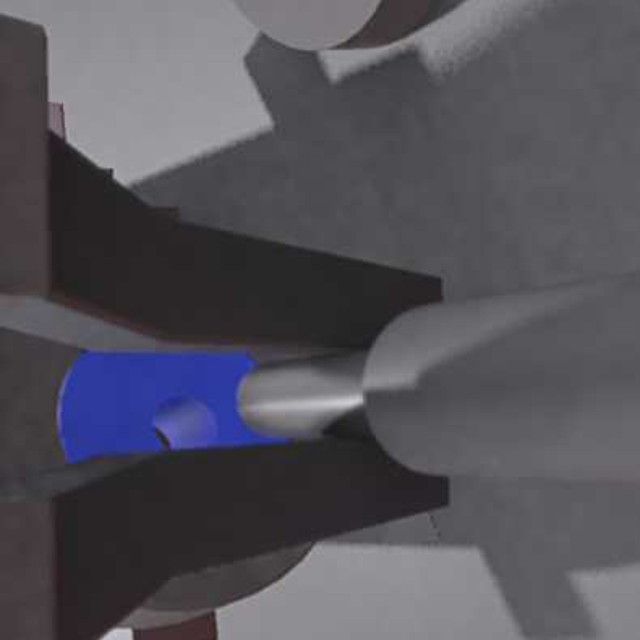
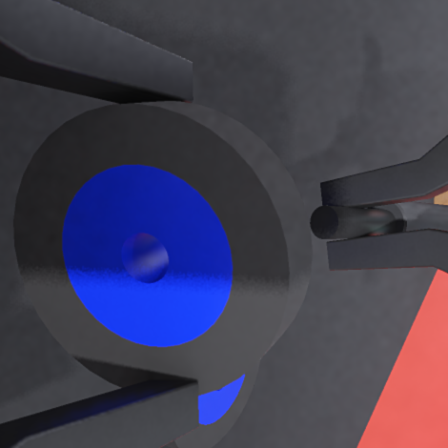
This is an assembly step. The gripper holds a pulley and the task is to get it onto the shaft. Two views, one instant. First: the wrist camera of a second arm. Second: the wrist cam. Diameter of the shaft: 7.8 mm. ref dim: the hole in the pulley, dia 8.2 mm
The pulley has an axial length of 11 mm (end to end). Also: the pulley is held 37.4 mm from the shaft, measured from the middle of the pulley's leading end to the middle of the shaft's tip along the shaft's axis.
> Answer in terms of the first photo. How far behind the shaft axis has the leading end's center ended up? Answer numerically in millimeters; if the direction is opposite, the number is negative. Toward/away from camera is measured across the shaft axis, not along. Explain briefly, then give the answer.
The first photo: leading end at [186, 426], shaft at [277, 399]
The second photo: leading end at [183, 239], shaft at [324, 222]
Let g be the gap along the axis, d the offset away from the first photo's camera, and s the offset downward in the first photo
s ≈ 2.7 mm
In the first photo it looks 10.7 mm out along the axis: 0.4 g - 0.92 d + 0.03 s = 10.7
In the second photo it looks 24.0 mm out along the axis: 0.55 g + 0.83 d - 0.12 s = 24.0
Solving: g = 37.2 mm, d = 4.6 mm
Answer: +4.6

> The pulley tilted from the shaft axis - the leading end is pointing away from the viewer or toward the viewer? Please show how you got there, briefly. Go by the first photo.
Leading end at [186, 426]
10 mm back along its center line: [143, 448]
If it were straight, that would be at [157, 426]
The difference has a component of 16.8 px toward the viewer
At about 8.43 px/mm, that's 16.8 / 8.43 = 2.0 mm
Its rear end leans asin(2.0 / 10) = 12° that way, so its leading end points away from the viewer
Answer: away

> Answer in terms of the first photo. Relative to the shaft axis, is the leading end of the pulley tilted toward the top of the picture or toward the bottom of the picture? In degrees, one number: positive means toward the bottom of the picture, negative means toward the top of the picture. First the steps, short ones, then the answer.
Leading end at [186, 426]
10 mm back along its center line: [143, 448]
If it were straight, that would be at [157, 426]
The difference has a component of 21.2 px toward the bottom of the picture
At about 7.37 px/mm, that's 21.2 / 7.37 = 2.9 mm
Its rear end leans asin(2.9 / 10) = 17° that way, so its leading end points toward the top of the picture
Answer: -17

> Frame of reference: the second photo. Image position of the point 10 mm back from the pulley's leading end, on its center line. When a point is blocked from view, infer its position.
[147, 257]

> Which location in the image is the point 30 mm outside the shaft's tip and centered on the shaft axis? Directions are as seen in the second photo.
[232, 220]

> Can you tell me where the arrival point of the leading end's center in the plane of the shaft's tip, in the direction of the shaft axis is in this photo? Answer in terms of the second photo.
[308, 236]

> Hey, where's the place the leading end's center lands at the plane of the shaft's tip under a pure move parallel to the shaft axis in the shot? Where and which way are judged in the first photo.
[323, 423]

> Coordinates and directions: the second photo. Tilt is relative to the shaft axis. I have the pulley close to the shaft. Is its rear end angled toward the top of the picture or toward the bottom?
Bottom

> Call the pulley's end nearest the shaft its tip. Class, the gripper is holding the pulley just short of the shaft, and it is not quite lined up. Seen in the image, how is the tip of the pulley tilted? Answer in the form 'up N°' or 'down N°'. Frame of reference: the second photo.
up 15°
